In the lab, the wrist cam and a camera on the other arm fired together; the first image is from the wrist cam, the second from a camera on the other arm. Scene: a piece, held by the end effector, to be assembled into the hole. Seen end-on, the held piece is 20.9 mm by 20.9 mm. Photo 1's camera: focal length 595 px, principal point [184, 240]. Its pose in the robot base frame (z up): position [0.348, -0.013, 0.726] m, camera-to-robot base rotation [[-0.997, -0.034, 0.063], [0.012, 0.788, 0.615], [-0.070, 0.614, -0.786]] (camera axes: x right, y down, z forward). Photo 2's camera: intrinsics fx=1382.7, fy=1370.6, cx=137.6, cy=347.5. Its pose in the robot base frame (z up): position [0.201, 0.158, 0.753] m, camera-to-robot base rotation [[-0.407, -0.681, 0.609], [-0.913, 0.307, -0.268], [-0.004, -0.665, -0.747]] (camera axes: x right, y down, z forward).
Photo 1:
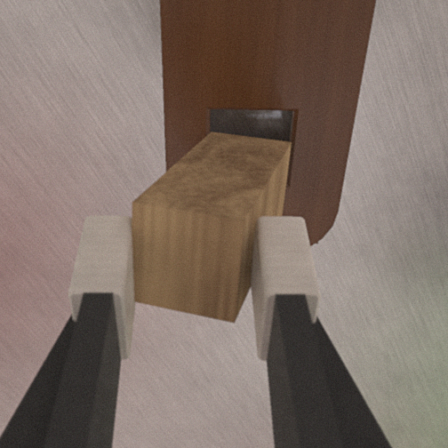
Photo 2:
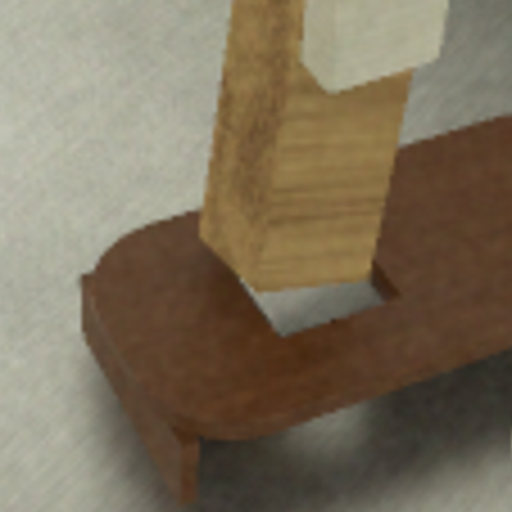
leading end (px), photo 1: [247, 175]
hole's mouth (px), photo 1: [249, 148]
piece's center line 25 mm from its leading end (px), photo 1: [223, 208]
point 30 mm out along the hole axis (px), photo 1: [251, 214]
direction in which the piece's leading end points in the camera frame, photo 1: [0.30, -0.39, 0.87]
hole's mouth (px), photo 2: [308, 272]
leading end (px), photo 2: [281, 258]
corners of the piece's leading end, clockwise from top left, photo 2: [198, 236], [304, 226], [367, 280], [256, 293]
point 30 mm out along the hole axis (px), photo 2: [325, 135]
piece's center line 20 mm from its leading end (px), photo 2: [301, 147]
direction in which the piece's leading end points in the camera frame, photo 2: [-0.11, 0.86, 0.50]
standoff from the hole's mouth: 5.0 mm
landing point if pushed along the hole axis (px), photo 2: [279, 279]
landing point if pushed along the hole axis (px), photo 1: [246, 165]
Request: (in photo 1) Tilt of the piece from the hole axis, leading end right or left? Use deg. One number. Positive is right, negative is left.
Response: +13
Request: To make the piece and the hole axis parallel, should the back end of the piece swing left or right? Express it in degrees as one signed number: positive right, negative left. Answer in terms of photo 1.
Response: +13
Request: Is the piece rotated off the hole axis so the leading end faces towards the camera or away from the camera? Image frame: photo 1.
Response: away
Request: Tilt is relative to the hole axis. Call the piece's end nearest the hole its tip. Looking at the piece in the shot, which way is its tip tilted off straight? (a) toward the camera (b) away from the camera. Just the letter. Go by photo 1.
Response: b
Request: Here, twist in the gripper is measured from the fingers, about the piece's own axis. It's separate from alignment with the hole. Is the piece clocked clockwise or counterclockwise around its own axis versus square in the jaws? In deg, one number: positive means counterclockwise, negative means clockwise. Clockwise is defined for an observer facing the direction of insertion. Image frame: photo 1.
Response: -3
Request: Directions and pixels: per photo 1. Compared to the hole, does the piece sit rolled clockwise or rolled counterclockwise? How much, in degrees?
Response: 1° clockwise
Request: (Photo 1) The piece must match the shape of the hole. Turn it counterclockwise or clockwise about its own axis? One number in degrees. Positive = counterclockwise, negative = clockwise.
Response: +1
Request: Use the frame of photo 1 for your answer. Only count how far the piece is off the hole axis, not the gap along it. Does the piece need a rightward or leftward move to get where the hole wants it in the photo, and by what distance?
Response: Rightward, 0.9 mm
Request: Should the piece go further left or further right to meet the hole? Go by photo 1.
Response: right
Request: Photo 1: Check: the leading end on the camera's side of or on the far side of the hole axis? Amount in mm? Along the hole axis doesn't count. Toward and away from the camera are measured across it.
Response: 5.2 mm to the far side
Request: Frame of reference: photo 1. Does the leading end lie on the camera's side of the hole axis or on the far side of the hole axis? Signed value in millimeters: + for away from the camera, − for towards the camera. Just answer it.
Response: +5.2
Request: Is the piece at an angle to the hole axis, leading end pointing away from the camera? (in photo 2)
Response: no
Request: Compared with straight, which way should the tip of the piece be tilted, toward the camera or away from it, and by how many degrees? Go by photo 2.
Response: Away from the camera, 19°
